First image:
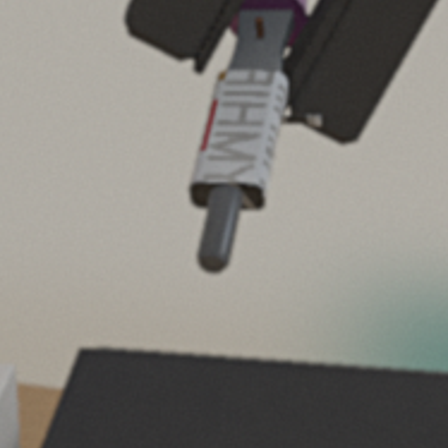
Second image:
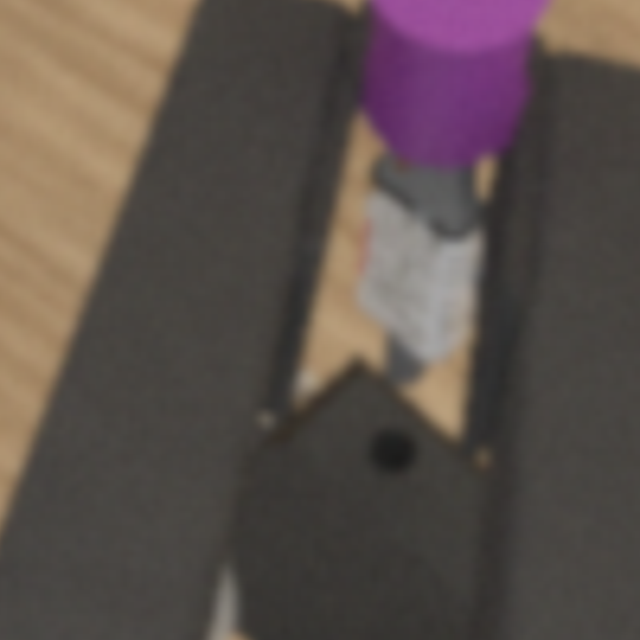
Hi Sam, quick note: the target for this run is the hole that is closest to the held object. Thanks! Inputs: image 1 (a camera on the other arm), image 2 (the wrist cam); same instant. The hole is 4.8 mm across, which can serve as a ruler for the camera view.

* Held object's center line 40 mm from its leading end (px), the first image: [259, 50]
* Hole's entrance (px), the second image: [393, 451]
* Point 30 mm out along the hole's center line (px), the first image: [243, 202]
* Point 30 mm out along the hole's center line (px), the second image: [438, 317]
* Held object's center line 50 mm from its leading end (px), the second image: [446, 71]
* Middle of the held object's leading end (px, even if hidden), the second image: [403, 370]
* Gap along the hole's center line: 18.2 mm

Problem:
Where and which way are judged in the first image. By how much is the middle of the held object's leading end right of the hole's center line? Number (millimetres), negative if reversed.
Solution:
-1.4

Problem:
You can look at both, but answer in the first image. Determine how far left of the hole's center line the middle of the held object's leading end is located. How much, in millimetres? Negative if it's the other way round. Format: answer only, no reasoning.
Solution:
+1.4
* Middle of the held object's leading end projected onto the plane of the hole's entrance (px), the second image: [379, 447]

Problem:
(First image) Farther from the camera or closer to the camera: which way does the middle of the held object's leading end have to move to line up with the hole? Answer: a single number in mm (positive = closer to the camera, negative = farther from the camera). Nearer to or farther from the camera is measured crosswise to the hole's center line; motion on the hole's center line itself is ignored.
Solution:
-0.3
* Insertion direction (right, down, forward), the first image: [-0.15, 0.60, -0.78]
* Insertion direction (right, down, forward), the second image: [-0.22, 0.49, 0.84]
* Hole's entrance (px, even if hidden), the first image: [185, 388]
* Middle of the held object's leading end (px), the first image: [211, 265]
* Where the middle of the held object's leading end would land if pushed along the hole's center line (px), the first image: [174, 383]
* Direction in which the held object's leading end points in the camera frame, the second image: [-0.15, 0.50, 0.85]

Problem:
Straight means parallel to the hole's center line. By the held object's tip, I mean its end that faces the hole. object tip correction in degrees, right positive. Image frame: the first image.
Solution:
-4

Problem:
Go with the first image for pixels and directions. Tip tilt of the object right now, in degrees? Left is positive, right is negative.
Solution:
-4°

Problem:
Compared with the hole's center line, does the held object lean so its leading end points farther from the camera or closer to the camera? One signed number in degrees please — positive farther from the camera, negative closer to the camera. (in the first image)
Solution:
+1

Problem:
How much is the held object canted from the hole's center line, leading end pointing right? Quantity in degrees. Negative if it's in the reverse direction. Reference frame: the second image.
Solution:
+4

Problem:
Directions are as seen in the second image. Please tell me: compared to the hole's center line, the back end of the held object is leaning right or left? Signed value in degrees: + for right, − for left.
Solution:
-4
